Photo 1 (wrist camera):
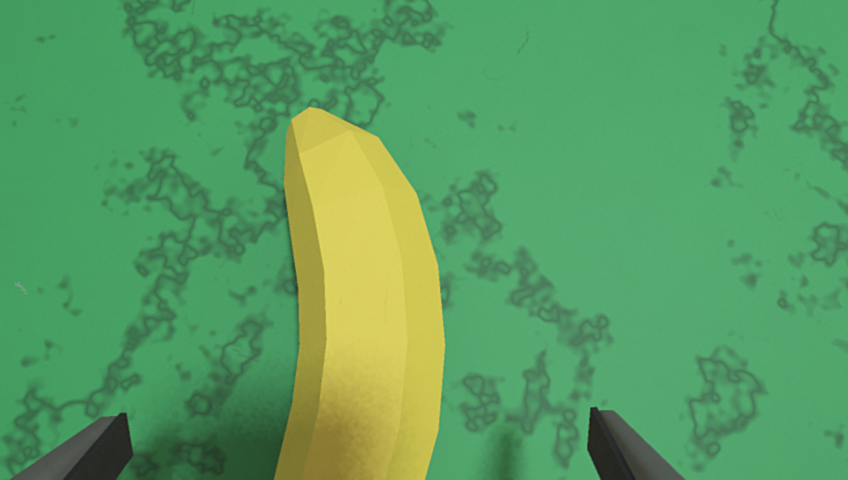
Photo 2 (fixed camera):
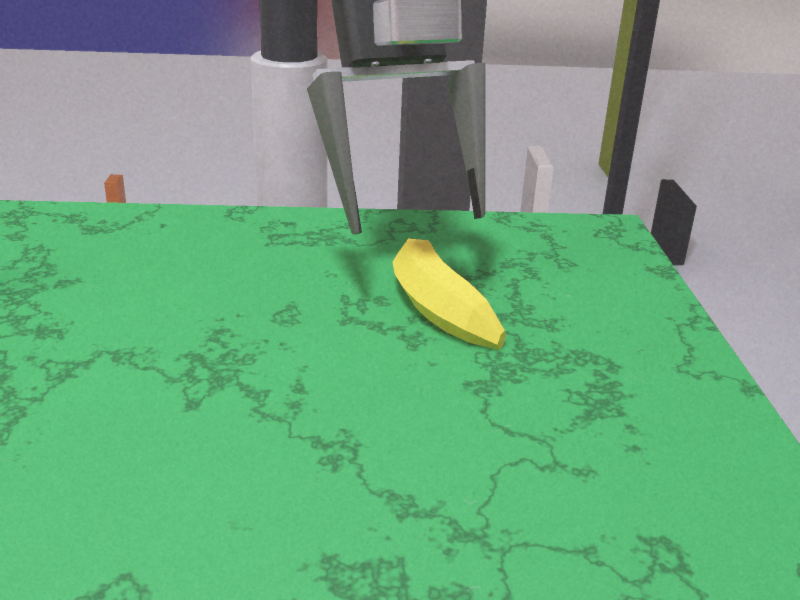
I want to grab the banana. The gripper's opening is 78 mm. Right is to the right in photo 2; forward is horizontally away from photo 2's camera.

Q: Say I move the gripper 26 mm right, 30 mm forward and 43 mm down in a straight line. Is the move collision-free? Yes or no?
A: No
